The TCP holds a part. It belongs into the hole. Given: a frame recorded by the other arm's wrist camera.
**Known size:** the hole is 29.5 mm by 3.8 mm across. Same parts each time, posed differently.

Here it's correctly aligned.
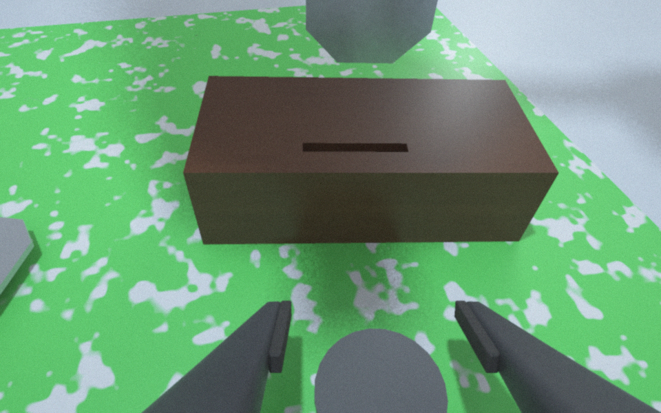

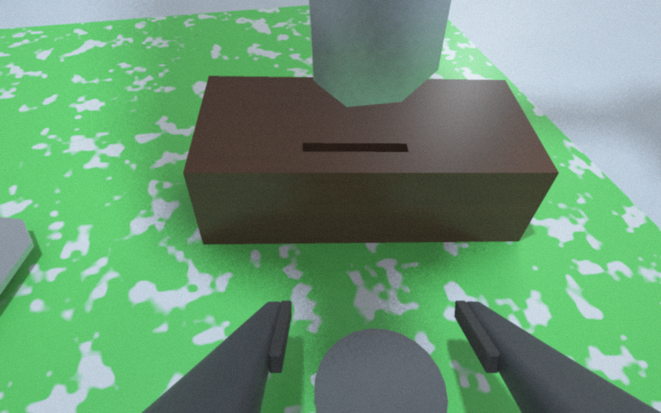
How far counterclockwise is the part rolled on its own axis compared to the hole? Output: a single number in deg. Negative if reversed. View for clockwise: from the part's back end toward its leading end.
5.0
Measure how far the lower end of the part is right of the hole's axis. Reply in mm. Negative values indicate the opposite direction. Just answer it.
3.3
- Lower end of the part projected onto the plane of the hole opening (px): (365, 165)
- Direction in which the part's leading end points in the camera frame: [0.02, 0.65, 0.76]

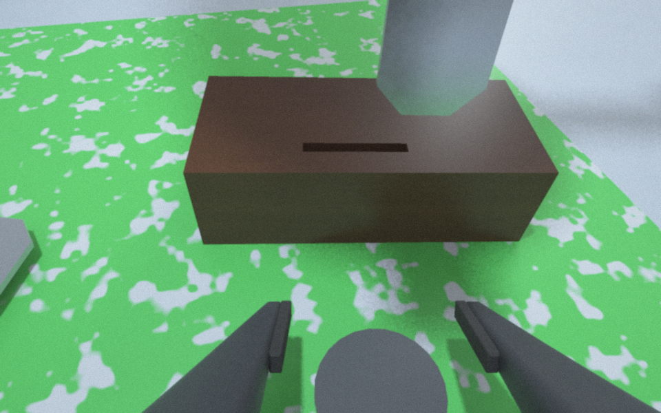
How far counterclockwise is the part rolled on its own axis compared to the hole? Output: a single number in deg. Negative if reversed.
1.2
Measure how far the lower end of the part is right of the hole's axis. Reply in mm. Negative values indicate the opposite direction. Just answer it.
16.9
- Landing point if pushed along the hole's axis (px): (416, 147)
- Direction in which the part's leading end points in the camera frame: [-0.06, 0.75, 0.66]

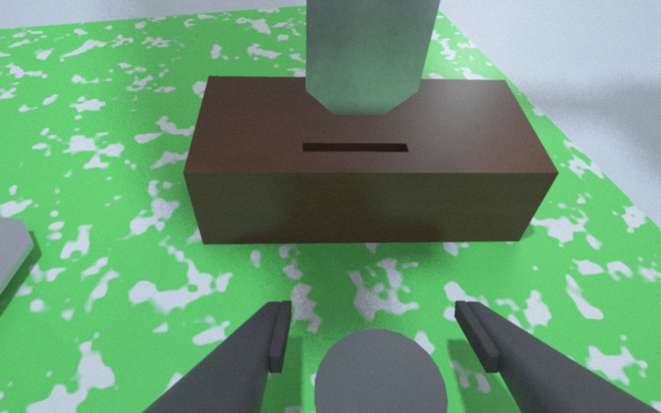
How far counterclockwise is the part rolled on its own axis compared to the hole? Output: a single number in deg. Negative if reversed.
0.5
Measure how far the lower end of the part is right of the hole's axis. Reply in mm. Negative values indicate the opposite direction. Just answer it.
-0.1
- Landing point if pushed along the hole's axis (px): (355, 145)
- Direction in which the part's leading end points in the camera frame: [-0.05, 0.61, 0.79]

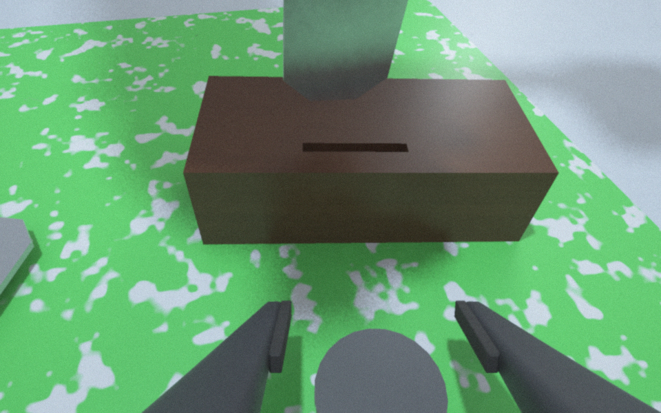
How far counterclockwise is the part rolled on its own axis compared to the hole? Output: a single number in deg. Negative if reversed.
6.9
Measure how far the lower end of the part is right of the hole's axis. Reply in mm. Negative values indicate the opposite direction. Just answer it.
-7.4
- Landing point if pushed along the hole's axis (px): (331, 124)
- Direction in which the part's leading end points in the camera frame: [-0.10, 0.52, 0.85]

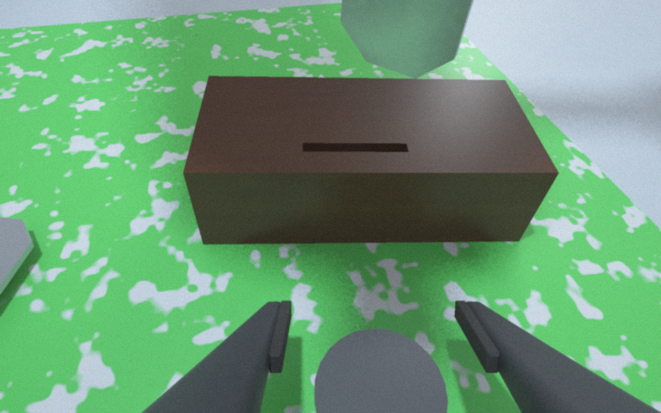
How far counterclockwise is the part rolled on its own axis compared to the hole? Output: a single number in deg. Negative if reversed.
-31.2
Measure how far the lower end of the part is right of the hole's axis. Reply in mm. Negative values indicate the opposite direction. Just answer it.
6.4
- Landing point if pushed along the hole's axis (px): (378, 147)
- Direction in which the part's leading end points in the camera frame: [-0.05, 0.63, 0.78]

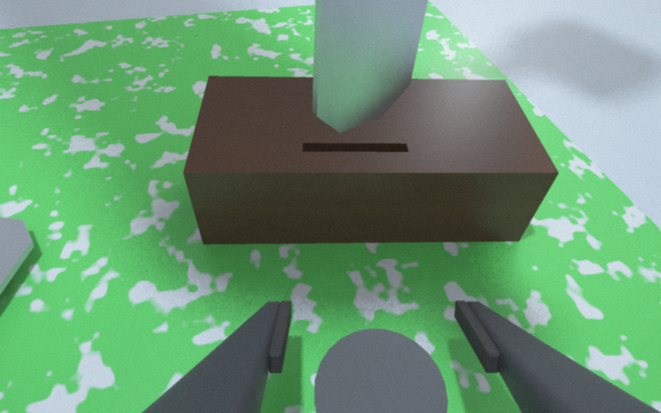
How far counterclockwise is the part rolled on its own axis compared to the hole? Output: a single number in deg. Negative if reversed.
30.0
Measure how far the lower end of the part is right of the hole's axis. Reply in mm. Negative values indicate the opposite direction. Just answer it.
0.6
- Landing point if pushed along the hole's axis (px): (356, 155)
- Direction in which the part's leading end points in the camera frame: [-0.05, 0.66, 0.75]

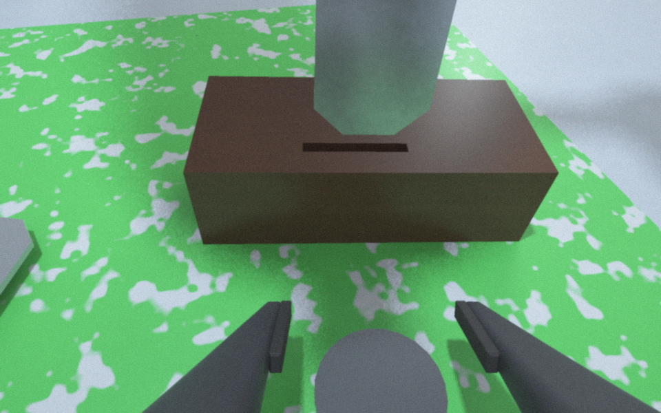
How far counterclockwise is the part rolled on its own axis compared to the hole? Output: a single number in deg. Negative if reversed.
0.3
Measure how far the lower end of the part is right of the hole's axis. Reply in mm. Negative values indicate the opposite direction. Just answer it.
2.9
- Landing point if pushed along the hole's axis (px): (364, 162)
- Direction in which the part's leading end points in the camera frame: [-0.04, 0.68, 0.74]
